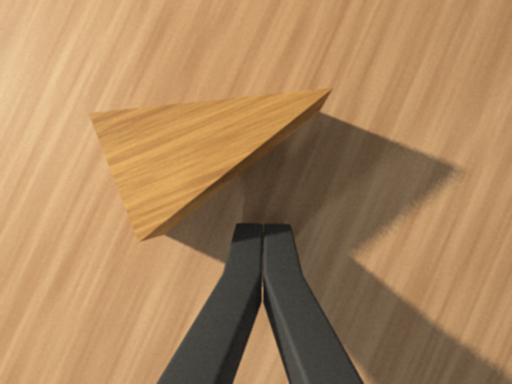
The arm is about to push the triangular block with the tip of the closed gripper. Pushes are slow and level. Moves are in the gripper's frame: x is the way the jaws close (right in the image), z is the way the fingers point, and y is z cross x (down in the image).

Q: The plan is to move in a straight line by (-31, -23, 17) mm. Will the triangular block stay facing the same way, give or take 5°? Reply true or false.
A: false

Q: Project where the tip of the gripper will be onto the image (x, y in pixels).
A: (165, 143)
